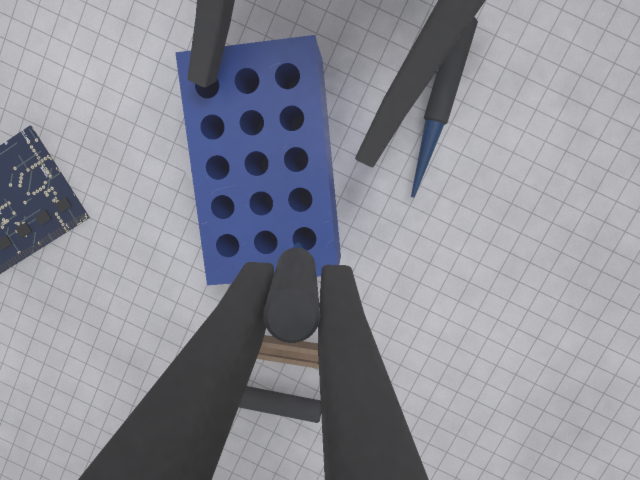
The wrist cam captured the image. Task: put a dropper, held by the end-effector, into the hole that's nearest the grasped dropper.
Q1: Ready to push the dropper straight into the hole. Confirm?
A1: Not yet. Tilt the dropper's back end 6° to the left, pivoting on its tip. Shift the dropper 1.0 mm toward the bottom of the picture. Then guide it straight in.
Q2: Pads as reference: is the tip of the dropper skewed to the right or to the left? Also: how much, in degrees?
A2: left, 3°
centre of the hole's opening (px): [304, 239]
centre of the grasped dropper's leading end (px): [298, 244]
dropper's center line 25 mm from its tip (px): [297, 257]
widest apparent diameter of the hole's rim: 24 px
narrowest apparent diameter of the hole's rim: 24 px
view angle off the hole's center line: 11°
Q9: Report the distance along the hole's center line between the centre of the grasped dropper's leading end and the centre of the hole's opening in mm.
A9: Unclear when looking along the axis: about 12 to 34 mm. A look from the side would help.
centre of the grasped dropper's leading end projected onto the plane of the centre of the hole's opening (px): [304, 236]
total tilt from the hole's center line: 6°
